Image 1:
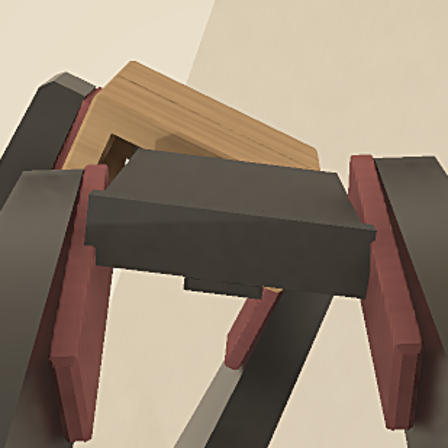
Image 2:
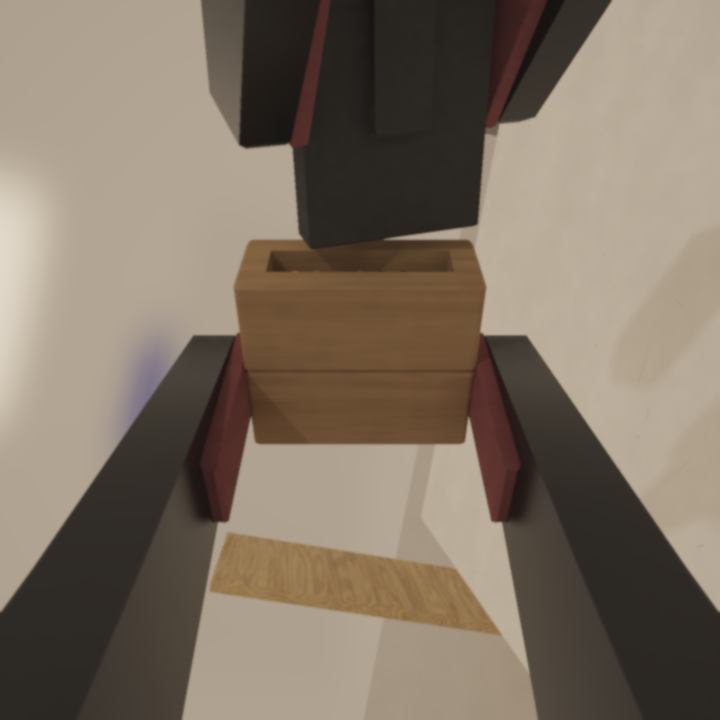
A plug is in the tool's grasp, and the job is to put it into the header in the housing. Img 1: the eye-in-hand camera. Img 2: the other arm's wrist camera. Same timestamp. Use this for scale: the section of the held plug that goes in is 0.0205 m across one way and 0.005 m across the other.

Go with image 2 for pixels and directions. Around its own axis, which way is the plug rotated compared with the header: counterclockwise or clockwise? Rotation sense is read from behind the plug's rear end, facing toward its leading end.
Counterclockwise
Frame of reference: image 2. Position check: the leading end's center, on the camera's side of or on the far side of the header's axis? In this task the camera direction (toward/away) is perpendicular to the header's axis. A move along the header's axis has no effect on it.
Far side
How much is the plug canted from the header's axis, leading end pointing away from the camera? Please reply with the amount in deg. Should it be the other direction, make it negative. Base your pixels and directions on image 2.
-5
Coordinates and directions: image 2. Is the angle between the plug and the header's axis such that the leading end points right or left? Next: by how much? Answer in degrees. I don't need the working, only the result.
Right, 1°
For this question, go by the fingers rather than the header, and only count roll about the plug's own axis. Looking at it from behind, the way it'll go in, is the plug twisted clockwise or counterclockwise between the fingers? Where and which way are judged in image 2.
clockwise
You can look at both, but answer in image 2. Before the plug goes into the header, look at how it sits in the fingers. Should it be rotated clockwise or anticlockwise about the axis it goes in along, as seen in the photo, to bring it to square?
It should be rotated anticlockwise.
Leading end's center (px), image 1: (234,183)
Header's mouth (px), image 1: (190,197)
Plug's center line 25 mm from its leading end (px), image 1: (228,246)
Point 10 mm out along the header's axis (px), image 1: (181,228)
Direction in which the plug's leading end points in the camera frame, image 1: [0.03, -0.20, 0.98]
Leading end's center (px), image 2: (389,231)
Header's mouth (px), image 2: (360,260)
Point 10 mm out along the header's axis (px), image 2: (360,174)
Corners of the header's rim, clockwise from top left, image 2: (271,250), (448,250), (454,272), (265,272)
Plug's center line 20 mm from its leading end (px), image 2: (389,39)
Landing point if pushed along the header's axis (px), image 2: (388,245)
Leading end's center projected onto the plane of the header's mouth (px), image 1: (235,178)
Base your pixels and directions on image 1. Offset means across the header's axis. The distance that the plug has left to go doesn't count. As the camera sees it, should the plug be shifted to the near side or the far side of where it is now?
the far side
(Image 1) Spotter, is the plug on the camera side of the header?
Yes
